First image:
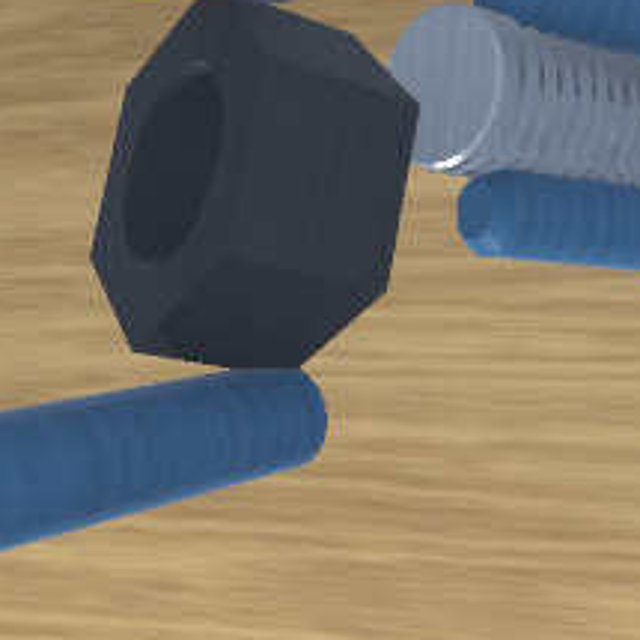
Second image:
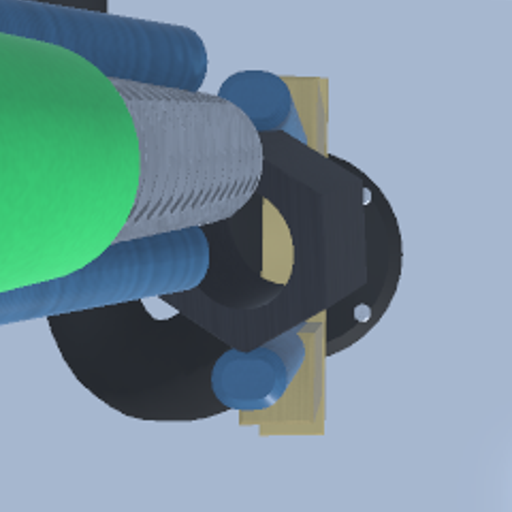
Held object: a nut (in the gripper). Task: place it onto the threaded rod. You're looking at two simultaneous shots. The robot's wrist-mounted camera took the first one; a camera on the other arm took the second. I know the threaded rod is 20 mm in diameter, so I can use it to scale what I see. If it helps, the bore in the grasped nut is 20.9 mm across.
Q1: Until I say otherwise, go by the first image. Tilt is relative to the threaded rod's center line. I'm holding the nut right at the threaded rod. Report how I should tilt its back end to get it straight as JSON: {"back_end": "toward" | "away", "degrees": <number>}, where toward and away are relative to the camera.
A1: {"back_end": "toward", "degrees": 12.3}

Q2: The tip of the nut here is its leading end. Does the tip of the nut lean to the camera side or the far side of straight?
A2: It leans to the camera side, by 12.3°.

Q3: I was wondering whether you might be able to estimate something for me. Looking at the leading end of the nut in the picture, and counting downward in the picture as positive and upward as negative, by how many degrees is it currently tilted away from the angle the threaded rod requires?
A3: +5.2°

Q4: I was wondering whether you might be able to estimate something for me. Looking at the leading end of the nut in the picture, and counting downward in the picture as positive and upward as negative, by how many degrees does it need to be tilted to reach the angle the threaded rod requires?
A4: -5.2°

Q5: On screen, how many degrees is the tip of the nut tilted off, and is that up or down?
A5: 5.2°, down

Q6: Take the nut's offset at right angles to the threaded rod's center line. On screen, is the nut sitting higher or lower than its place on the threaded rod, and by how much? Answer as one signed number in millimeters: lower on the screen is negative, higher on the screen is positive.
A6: -15.0 mm
